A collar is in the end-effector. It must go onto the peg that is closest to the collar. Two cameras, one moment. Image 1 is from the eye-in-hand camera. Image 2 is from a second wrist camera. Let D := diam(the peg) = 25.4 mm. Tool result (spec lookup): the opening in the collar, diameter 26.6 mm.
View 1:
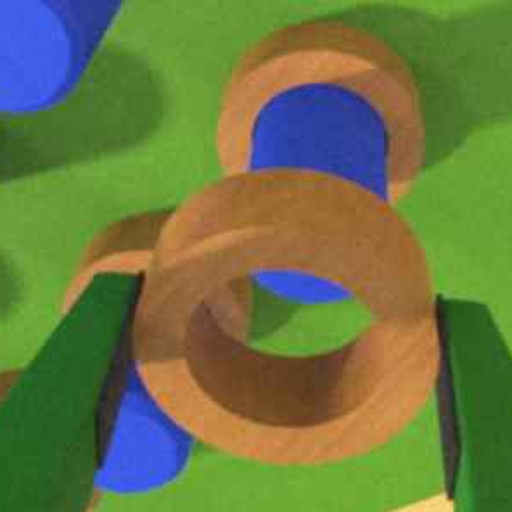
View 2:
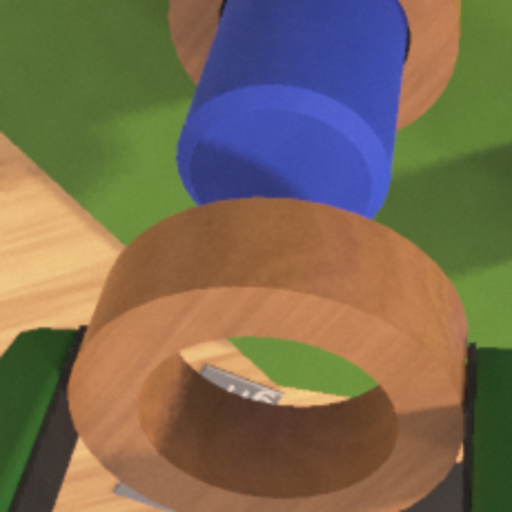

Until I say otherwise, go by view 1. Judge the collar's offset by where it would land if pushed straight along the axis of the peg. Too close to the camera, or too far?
Too close.
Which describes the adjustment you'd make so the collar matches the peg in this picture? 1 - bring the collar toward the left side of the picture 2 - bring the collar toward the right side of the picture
2
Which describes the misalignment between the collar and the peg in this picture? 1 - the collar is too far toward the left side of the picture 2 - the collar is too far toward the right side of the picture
1
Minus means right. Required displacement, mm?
-2.9 mm
